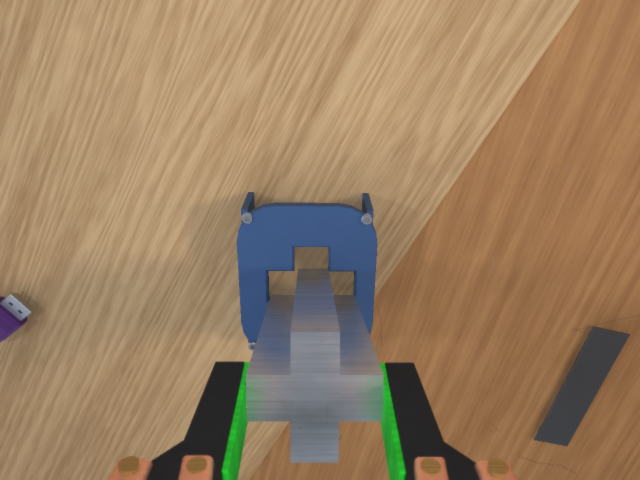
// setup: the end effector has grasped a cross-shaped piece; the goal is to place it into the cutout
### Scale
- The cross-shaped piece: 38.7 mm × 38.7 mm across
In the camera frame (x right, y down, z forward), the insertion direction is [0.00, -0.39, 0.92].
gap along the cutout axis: 8 mm

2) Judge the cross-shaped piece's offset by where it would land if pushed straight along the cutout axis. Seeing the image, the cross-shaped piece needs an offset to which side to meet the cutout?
The left

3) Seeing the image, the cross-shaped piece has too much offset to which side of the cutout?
The right

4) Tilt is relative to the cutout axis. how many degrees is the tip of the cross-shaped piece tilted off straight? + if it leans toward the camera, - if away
-15°

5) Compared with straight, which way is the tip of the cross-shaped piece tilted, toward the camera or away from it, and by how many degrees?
Away from the camera, 15°
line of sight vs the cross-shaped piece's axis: 15°
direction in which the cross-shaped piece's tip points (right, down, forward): [-0.02, -0.13, 0.99]
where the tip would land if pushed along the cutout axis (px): (313, 301)
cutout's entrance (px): (311, 287)

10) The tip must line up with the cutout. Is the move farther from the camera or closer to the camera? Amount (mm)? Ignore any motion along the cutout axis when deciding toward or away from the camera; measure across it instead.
closer, 7 mm

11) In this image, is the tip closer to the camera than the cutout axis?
no
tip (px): (312, 309)
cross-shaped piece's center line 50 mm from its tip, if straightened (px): (311, 378)
